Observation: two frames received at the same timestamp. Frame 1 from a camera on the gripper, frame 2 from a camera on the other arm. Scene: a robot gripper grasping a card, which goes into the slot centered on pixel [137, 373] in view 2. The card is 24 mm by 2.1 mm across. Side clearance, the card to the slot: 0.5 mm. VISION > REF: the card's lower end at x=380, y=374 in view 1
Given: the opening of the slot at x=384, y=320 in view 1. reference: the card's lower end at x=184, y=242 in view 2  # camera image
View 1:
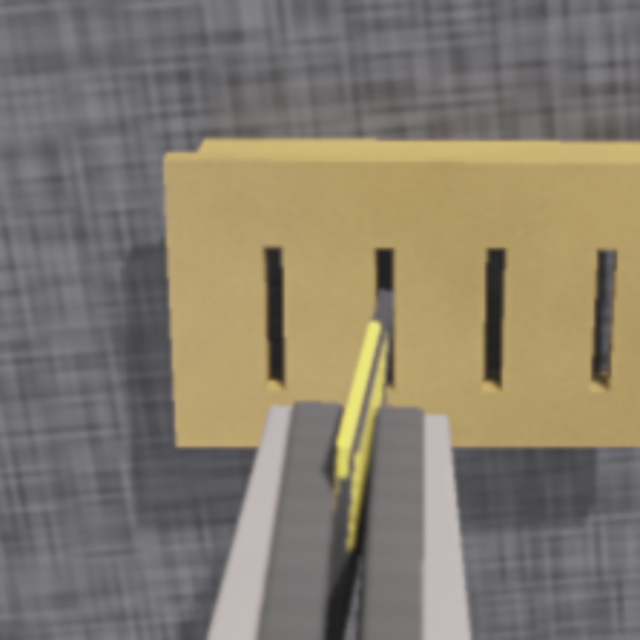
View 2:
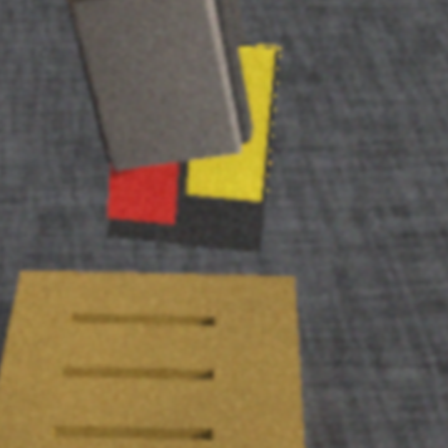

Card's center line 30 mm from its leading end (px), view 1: x=343, y=538
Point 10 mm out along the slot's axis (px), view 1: x=381, y=358
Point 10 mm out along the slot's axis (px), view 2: x=137, y=320
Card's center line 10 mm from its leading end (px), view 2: x=188, y=182
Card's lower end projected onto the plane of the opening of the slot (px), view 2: x=183, y=375
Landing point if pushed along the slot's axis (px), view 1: x=387, y=277

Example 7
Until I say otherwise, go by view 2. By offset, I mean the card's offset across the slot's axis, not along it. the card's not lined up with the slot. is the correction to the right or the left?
to the left

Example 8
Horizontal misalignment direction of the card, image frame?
right

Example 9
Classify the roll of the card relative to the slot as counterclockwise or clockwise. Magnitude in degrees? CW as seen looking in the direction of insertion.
Clockwise, 4.4°

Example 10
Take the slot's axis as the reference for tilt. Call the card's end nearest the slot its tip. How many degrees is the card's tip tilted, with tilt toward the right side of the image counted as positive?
-3.2°

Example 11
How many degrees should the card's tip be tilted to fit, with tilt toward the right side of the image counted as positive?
3.2°

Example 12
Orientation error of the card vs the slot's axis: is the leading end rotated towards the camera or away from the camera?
Towards

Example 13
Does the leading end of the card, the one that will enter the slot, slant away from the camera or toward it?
toward

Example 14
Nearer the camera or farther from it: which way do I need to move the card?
Farther from it.

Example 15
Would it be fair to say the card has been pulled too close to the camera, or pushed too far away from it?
pulled
